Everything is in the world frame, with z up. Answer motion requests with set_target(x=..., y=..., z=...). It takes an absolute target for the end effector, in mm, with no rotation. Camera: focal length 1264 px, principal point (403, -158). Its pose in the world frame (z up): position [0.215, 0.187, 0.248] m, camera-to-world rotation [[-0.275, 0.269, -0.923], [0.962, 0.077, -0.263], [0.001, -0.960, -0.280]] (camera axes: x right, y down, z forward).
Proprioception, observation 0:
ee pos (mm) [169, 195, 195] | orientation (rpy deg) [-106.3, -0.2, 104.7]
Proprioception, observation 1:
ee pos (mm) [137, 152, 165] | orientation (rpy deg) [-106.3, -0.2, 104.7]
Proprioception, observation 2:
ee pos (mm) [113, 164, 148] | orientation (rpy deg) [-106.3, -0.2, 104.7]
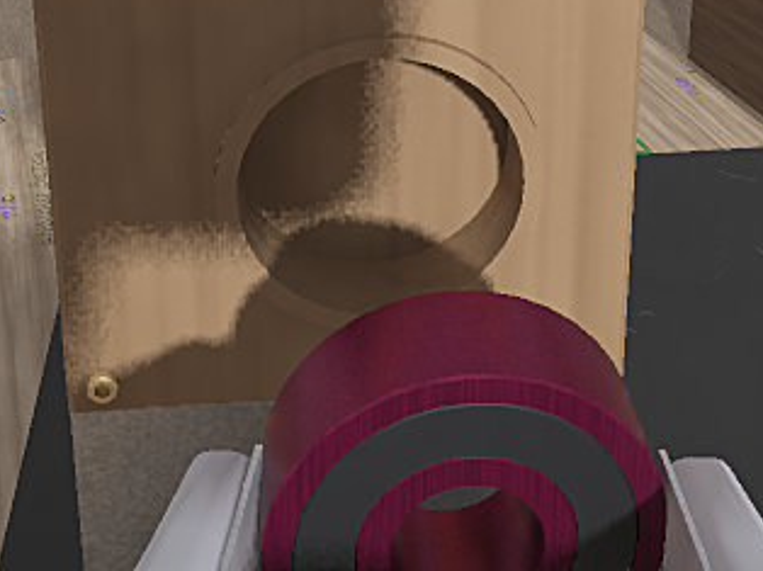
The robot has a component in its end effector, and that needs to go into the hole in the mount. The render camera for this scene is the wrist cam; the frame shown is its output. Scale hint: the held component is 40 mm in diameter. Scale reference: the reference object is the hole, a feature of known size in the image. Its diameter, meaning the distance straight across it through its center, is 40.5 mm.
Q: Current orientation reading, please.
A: [-106.3, -0.2, 104.7]
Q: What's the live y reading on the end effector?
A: 164
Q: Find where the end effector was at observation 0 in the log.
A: [169, 195, 195]
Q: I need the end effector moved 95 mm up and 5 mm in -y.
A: set_target(x=113, y=159, z=243)
